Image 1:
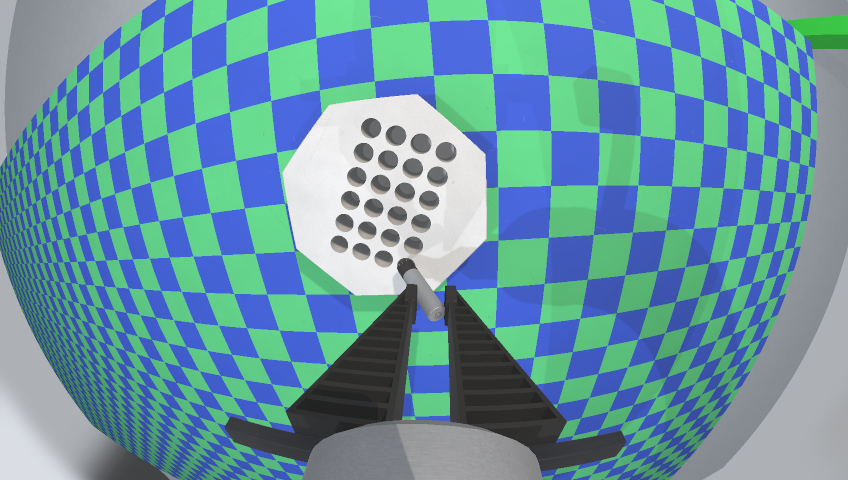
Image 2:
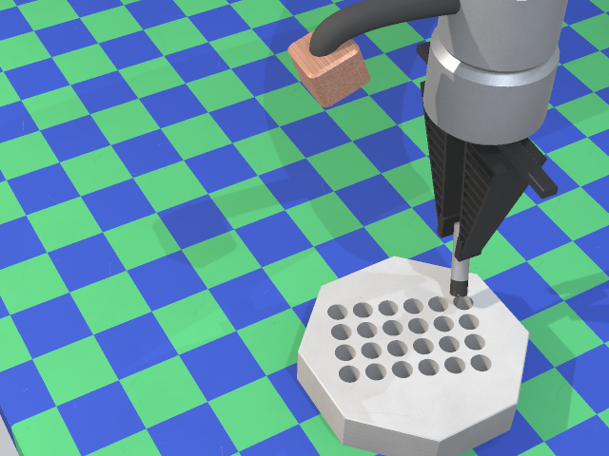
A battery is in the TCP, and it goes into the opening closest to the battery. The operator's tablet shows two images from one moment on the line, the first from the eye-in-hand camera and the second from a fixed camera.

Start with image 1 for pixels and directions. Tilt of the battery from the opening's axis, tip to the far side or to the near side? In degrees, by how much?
8° to the near side

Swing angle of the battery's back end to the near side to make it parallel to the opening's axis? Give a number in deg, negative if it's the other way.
8

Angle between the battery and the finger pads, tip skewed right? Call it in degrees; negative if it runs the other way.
-28

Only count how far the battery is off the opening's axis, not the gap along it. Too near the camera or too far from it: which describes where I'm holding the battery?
Too near the camera.

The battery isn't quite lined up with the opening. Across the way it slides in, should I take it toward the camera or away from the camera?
away

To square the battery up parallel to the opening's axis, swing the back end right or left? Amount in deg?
30° left

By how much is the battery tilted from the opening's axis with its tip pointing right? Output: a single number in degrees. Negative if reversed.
-30
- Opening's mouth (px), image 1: (406, 266)
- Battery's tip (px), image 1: (404, 265)
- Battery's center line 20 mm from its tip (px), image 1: (418, 286)
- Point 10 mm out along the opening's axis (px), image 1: (404, 273)
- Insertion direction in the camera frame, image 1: [0.04, -0.35, 0.94]
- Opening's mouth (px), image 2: (463, 302)
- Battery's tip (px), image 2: (458, 294)
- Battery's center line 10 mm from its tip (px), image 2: (459, 278)
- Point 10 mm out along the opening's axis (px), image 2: (465, 291)
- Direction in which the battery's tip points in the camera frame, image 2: [-0.03, 0.97, 0.25]
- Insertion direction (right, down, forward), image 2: [-0.03, 0.70, 0.71]
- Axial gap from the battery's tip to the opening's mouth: 9.2 mm
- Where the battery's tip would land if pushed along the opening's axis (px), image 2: (456, 304)
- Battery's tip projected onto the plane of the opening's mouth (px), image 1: (406, 259)
